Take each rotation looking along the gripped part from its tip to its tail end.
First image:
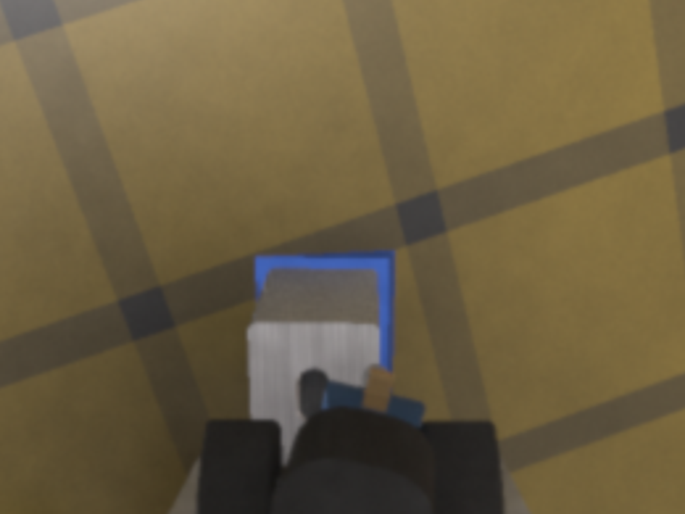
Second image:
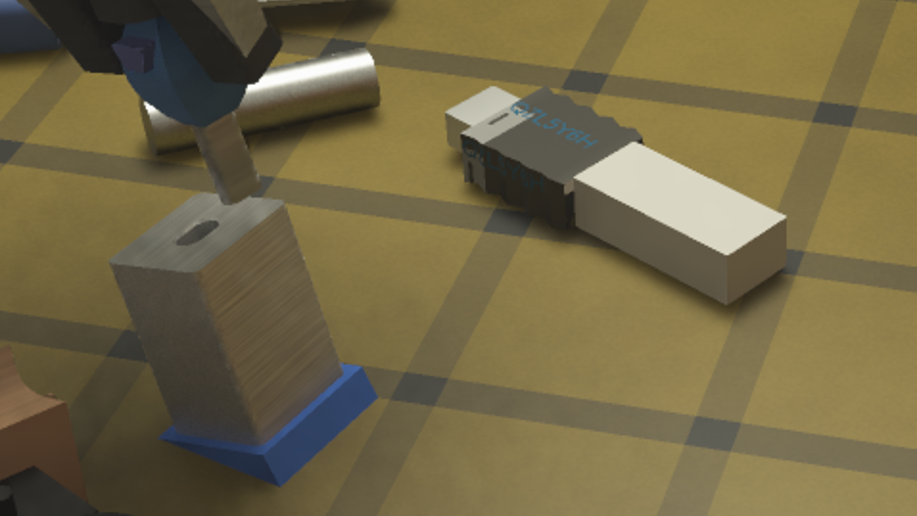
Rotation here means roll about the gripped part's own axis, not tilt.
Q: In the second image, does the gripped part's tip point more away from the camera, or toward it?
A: away
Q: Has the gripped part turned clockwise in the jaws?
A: no
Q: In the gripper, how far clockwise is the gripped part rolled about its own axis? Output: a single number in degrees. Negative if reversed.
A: -12
